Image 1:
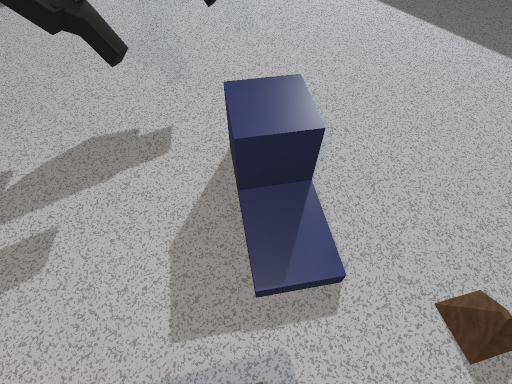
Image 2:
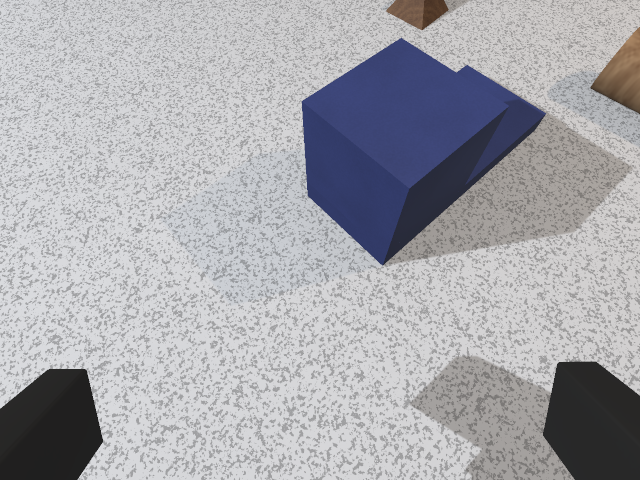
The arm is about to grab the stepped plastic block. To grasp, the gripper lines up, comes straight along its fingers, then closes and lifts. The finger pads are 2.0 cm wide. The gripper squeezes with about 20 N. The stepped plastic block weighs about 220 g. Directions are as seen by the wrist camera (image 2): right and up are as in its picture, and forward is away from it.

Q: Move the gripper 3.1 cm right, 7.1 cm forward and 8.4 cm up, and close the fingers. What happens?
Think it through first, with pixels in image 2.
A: Open fingertips: (272, 127) and (518, 124)
Their height above the table: 4.8 cm
Way in: clear.
The fingers overlap it by 3.1 cm from their tips.
Width at the pads: 7.6 cm
Once gripped, the pads press on it head-on.
Weight: about 220 g
Center of mass: (408, 150)
The pads can hold that.
Answer: It's held firmly, and lifts cleanly.

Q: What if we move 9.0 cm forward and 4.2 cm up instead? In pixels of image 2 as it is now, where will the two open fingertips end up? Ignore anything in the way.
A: (210, 229) and (431, 226)

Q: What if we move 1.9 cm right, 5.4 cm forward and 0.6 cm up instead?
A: (235, 326) and (513, 322)

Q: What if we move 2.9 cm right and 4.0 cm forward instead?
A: (253, 353) and (563, 349)

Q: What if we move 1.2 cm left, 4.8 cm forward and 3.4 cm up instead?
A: (141, 250) and (431, 245)

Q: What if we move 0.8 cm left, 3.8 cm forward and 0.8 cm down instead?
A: (140, 381) and (454, 377)

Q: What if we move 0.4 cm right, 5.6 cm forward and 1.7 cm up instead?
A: (195, 293) and (468, 289)
